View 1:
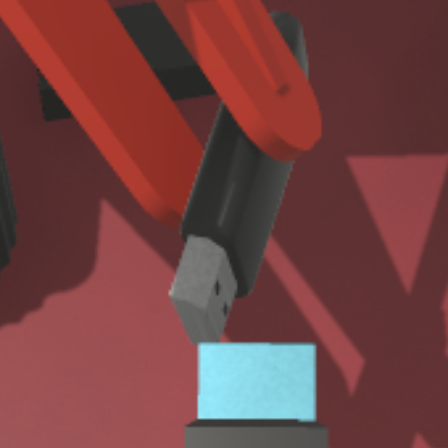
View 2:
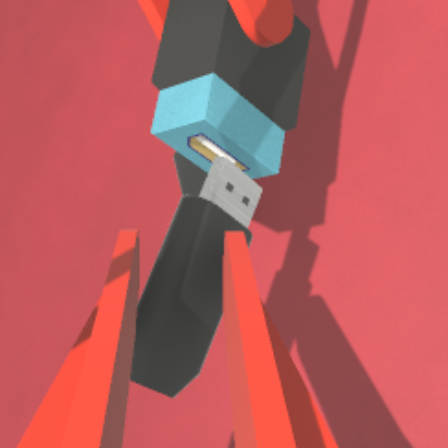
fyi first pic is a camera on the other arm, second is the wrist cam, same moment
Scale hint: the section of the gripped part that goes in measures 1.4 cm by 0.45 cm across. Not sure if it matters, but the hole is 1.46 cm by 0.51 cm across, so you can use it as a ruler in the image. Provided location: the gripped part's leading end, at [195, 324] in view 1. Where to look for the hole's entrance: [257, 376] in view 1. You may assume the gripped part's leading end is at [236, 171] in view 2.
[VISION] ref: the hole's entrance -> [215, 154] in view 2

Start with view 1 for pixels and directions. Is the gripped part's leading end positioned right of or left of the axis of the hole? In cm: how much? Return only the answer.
Left, 0.81 cm
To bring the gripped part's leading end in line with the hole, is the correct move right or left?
Right
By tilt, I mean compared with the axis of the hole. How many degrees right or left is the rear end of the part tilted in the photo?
16° right.
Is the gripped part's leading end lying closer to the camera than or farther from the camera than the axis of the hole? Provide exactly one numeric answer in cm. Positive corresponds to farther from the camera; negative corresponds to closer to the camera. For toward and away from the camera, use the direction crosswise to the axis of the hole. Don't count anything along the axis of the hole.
-0.16
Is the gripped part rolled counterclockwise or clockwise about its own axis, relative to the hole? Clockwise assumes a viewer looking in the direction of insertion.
Clockwise
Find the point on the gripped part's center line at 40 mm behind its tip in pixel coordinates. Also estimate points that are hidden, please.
[281, 64]
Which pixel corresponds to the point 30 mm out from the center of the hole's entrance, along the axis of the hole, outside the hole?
[259, 168]
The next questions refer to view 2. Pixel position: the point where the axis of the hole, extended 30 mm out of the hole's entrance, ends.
[188, 295]
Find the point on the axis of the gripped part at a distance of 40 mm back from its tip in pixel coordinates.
[157, 370]
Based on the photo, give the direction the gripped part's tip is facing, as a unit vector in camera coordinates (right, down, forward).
[0.37, -0.91, 0.17]
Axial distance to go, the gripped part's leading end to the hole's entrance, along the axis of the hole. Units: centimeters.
0.64 cm
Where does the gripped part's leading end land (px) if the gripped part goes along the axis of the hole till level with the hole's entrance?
[241, 142]
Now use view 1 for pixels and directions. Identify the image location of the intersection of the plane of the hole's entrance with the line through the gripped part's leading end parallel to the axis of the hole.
[195, 370]
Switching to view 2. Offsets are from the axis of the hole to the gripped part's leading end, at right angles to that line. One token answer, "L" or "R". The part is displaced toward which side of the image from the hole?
R
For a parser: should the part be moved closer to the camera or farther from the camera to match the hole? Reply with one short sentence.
It should be moved farther from the camera.
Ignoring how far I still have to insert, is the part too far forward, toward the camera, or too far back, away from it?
It's too far forward.
